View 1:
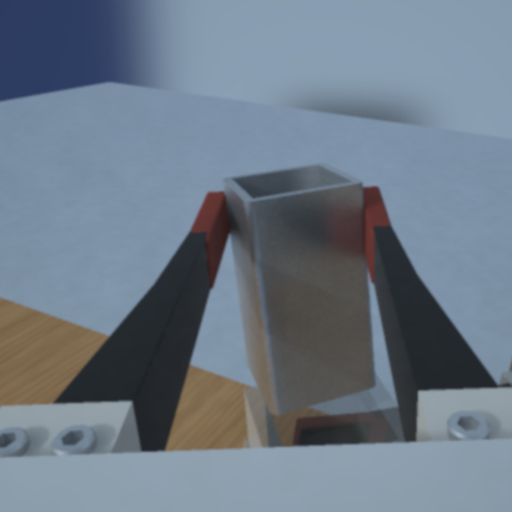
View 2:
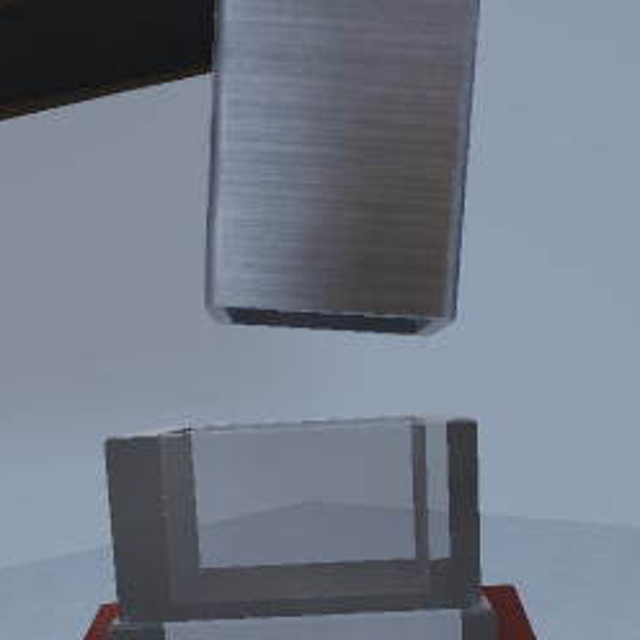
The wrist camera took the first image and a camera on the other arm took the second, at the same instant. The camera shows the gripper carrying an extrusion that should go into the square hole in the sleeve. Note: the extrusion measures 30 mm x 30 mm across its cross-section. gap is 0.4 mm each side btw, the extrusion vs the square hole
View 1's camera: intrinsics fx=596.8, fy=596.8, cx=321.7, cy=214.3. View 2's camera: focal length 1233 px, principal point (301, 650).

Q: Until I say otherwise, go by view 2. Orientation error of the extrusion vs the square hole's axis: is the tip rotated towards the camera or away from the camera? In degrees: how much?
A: 1° towards
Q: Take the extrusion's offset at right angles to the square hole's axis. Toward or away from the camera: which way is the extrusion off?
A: Away from the camera
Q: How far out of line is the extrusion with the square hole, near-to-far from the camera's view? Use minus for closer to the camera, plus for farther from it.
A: +3.9 mm
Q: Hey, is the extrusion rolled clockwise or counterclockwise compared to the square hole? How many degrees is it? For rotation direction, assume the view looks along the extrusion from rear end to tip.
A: 2° counterclockwise
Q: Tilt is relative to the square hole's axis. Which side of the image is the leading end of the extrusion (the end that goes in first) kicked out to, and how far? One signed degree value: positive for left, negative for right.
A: 6°
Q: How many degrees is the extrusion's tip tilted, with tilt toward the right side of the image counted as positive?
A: -6°
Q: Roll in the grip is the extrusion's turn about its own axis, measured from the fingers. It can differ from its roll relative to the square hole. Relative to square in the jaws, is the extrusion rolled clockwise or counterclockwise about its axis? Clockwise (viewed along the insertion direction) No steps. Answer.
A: Counterclockwise
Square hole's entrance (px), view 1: (328, 415)
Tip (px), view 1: (308, 373)
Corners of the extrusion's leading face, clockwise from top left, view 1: (246, 362), (338, 338), (378, 386), (272, 416)
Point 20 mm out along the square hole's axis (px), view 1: (326, 358)
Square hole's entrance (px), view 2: (296, 424)
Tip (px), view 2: (326, 321)
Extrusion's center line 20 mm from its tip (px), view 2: (336, 157)
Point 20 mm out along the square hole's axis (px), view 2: (287, 260)
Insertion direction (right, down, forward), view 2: [0.05, 0.98, 0.20]
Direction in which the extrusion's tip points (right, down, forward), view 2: [-0.06, 0.98, 0.18]
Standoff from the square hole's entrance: 12.6 mm
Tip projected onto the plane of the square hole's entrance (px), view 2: (331, 421)
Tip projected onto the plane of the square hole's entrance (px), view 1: (310, 409)
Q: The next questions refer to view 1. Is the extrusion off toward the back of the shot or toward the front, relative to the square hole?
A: Toward the back
